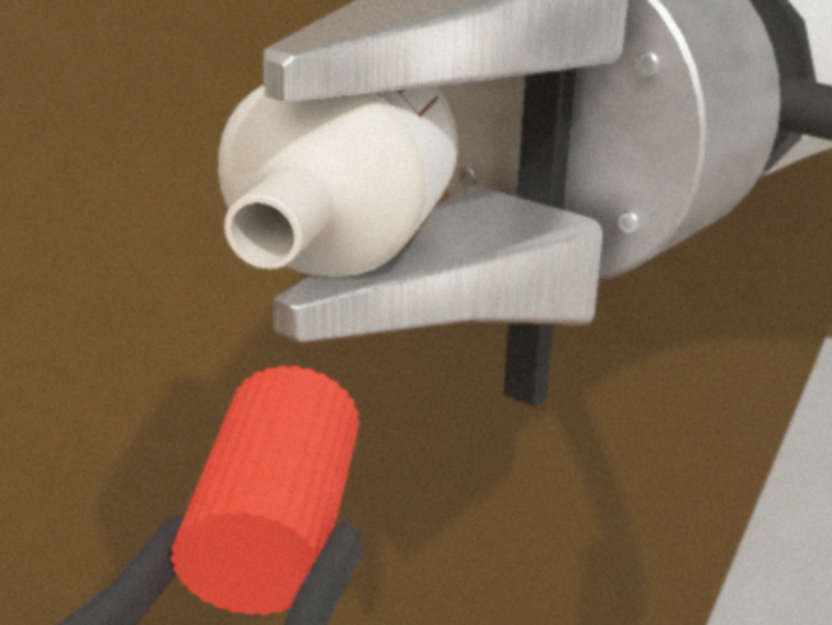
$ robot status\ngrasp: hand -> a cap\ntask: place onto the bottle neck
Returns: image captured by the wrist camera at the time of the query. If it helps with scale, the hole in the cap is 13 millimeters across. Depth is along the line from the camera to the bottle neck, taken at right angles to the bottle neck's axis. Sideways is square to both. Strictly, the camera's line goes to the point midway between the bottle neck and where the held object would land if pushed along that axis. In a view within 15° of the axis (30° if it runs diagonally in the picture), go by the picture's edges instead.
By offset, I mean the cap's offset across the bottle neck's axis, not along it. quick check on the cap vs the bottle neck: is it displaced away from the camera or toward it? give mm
away from the camera, 19.2 mm
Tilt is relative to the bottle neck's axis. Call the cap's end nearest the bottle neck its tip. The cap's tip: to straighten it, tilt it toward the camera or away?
Away, by 3°.
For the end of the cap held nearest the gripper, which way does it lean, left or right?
right
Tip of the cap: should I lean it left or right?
Right.
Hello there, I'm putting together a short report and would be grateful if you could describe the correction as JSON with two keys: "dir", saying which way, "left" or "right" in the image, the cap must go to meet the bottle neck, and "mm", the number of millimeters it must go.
{"dir": "left", "mm": 20.8}
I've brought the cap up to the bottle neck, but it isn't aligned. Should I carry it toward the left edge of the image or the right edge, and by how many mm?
The left edge, 20.8 mm
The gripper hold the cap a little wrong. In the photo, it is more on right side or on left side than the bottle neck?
Right side
